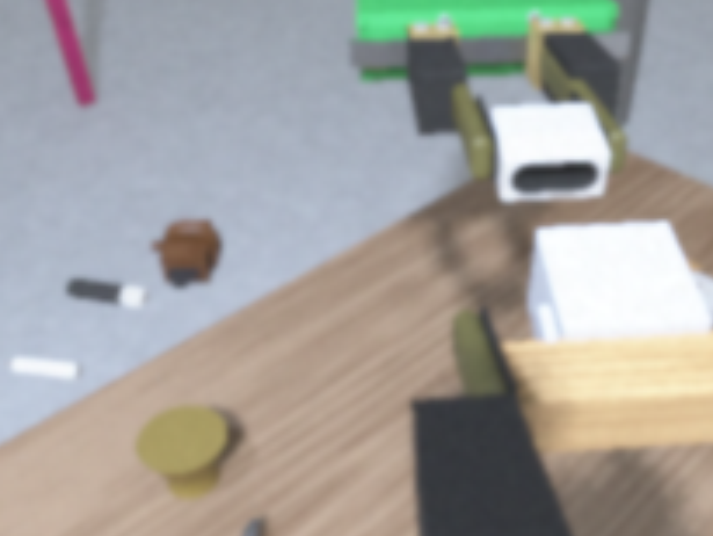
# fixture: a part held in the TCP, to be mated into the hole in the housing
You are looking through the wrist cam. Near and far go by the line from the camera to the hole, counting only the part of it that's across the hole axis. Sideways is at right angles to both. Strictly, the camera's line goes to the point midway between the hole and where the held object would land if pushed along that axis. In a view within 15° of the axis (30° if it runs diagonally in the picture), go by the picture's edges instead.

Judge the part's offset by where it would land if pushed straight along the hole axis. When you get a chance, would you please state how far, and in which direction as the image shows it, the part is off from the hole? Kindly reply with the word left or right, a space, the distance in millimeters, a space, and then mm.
right 2.4 mm
